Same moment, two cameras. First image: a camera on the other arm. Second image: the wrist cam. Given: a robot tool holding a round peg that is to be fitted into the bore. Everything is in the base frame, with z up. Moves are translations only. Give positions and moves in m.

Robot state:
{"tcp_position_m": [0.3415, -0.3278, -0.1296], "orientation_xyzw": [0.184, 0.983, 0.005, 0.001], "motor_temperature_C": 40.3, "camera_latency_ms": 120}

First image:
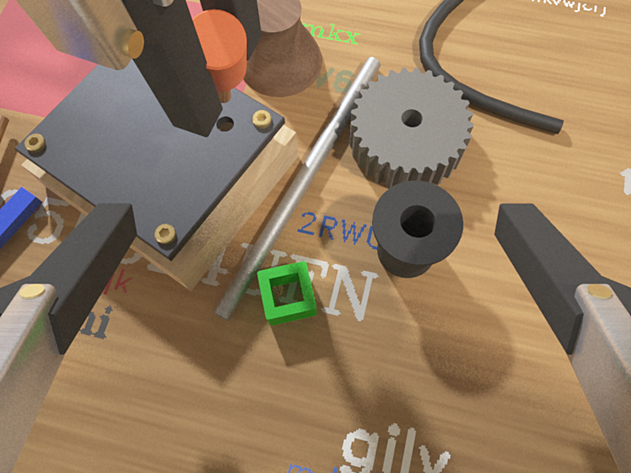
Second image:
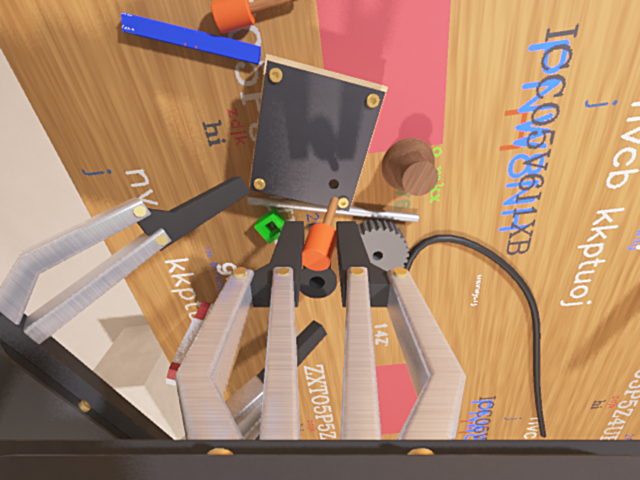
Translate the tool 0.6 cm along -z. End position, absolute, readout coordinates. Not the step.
[0.3415, -0.3278, -0.1356]
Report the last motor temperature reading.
40.3 C
